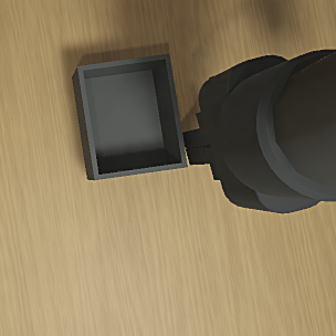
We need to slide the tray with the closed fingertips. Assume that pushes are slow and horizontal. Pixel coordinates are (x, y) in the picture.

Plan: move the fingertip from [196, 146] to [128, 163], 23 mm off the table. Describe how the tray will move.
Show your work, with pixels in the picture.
In the picture, it goes mostly left.
The center of mass is at [125, 120].
The push's line passes below the center of mass.
Pushing left, below the center of mass, turns it clockwise.
Answer: It slides, and turns clockwise by about 35° (seen from above).
